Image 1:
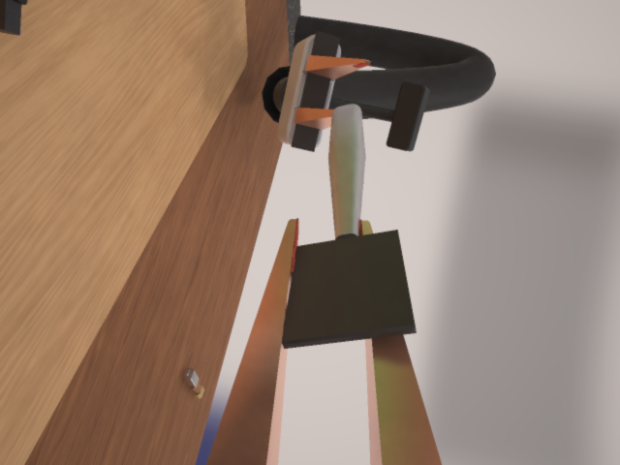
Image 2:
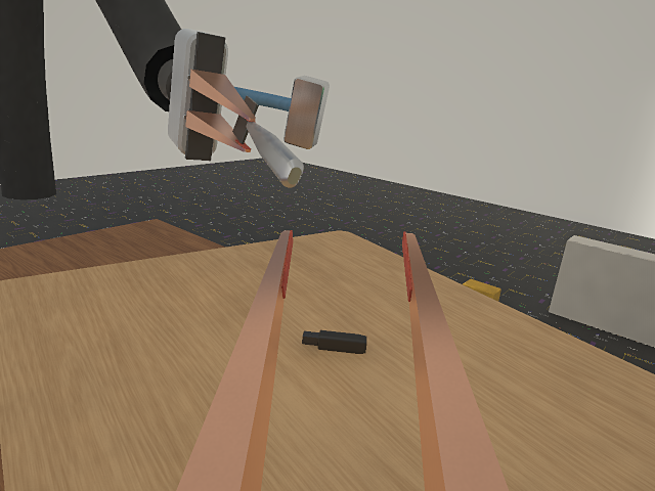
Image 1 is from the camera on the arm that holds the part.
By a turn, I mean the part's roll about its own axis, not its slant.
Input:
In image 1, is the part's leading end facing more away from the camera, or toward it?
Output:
Away

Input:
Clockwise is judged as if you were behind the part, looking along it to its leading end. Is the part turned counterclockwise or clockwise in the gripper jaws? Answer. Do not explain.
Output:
Counterclockwise
